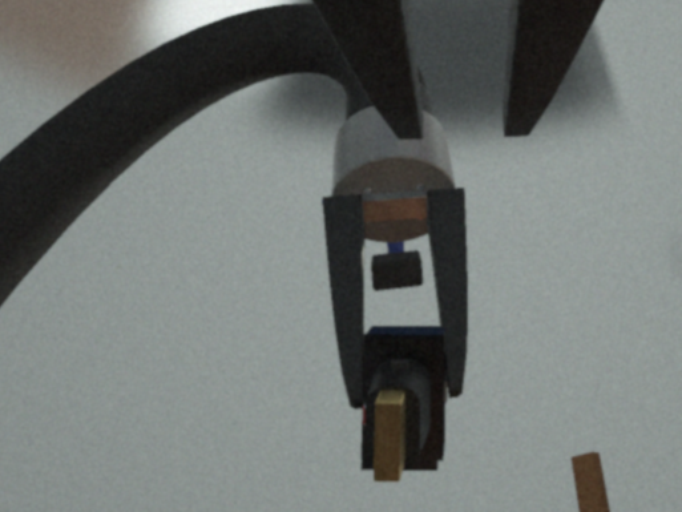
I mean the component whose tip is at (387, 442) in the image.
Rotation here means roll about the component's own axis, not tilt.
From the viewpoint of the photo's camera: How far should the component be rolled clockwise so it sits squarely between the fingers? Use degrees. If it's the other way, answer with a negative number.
-4

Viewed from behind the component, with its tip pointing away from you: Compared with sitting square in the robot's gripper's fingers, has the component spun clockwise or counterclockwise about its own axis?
counterclockwise

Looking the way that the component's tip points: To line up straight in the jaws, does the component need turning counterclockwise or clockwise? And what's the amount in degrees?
clockwise, 4°

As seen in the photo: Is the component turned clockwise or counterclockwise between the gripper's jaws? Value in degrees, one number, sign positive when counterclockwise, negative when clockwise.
-4
